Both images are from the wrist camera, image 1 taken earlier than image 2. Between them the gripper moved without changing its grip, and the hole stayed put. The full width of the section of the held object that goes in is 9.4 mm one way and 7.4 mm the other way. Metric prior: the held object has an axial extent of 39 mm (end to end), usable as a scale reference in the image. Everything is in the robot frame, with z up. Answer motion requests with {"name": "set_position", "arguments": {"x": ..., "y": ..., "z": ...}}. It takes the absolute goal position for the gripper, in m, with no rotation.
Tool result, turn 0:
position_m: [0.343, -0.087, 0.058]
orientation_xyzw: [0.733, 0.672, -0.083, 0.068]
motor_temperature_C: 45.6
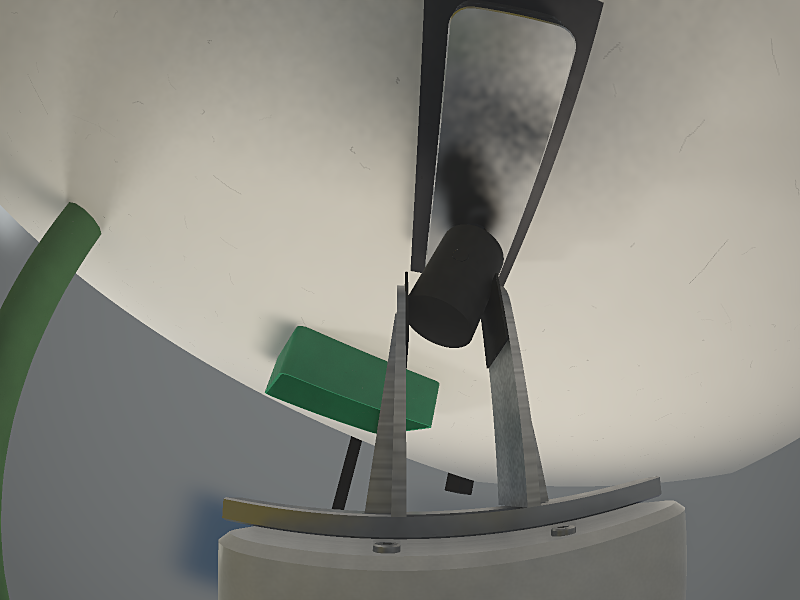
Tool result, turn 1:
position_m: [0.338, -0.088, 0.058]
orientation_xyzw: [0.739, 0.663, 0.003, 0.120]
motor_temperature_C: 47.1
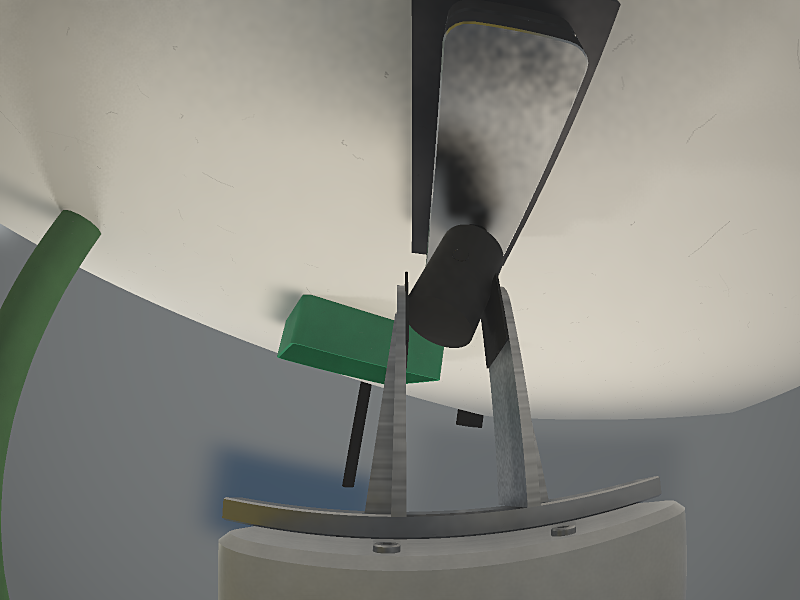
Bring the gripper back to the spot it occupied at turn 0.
{"name": "set_position", "arguments": {"x": 0.343, "y": -0.087, "z": 0.058}}
